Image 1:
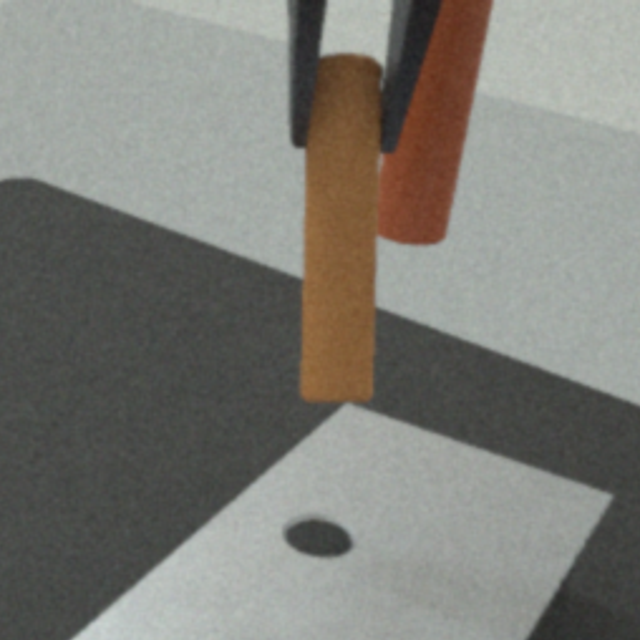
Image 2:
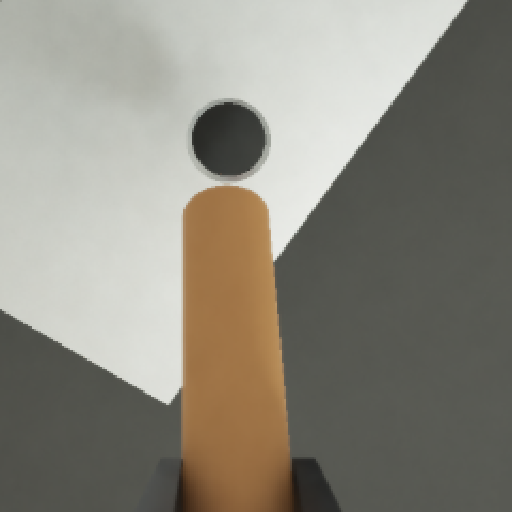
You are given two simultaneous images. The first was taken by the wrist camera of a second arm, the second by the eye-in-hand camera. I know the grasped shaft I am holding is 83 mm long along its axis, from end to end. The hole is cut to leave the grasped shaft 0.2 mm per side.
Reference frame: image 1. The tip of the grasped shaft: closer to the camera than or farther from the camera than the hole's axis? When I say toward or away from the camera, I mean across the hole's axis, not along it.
farther
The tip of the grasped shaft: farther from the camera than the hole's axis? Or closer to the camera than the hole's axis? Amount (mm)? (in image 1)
farther, 6.9 mm
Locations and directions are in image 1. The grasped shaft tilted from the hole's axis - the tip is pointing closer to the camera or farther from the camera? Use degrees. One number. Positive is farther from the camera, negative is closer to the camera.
-26
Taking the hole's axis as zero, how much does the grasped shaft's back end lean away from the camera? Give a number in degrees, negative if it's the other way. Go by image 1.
26
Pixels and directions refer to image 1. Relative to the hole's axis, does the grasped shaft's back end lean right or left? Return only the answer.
left
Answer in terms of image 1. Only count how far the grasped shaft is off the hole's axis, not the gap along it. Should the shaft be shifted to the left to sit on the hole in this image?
No
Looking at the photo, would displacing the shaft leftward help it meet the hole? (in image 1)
No
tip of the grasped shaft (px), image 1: (336, 401)
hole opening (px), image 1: (320, 534)
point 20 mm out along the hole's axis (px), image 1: (329, 475)
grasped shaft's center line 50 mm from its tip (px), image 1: (341, 202)
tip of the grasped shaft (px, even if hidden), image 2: (225, 212)
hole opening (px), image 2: (228, 141)
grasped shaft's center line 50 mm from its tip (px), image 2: (234, 406)
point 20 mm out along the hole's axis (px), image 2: (227, 160)
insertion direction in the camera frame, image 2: [0.00, -0.42, 0.91]
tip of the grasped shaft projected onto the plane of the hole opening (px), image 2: (227, 168)
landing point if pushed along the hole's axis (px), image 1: (318, 520)
